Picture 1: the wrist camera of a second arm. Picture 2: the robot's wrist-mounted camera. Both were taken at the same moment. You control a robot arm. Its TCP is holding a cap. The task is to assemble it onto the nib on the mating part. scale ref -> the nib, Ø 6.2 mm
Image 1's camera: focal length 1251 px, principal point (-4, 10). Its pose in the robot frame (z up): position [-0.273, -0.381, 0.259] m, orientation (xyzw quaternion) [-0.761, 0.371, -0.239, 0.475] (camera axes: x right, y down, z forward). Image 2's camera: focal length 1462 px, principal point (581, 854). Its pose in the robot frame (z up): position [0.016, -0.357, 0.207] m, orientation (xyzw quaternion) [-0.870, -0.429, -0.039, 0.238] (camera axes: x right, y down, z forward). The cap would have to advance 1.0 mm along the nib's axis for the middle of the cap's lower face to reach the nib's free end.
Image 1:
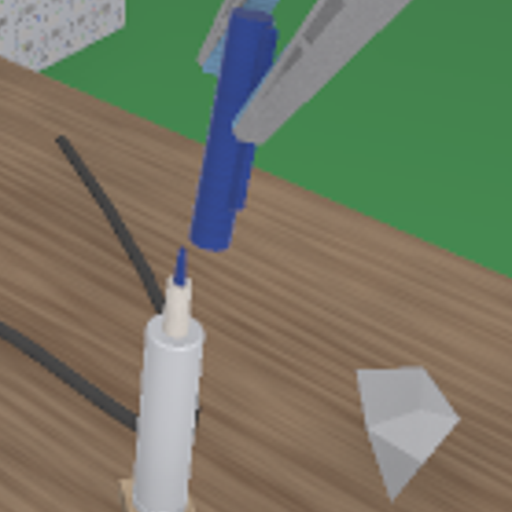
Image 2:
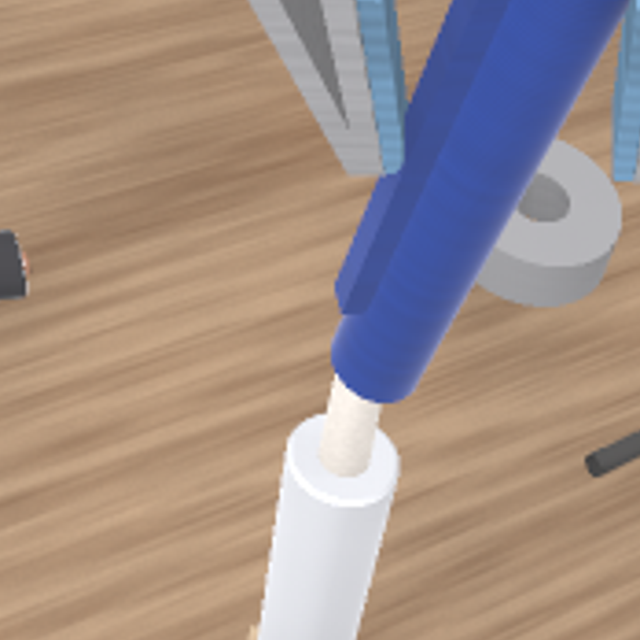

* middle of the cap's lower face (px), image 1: (209, 242)
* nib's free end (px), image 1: (182, 249)
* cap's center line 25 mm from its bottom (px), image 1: (228, 142)
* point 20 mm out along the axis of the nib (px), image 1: (189, 176)
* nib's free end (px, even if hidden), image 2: (372, 320)
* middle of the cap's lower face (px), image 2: (375, 362)
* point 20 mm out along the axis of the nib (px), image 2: (403, 169)
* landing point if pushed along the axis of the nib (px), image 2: (373, 369)
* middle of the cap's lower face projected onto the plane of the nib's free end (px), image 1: (208, 245)

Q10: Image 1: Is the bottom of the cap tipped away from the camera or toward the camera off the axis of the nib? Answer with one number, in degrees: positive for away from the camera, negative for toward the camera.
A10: -10

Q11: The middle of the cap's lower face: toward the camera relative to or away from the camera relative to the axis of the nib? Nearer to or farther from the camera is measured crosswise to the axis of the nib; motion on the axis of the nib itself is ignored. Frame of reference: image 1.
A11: away

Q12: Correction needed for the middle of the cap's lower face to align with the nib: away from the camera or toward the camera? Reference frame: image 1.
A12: toward

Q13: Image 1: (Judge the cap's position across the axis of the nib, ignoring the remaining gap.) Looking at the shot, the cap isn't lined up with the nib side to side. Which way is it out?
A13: Right

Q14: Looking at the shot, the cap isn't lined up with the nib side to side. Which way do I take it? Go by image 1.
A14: Left

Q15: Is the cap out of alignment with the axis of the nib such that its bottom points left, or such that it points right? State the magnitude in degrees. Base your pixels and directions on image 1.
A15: 4 deg left

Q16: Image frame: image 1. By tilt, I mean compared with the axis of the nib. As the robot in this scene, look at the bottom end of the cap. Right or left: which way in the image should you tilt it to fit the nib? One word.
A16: right
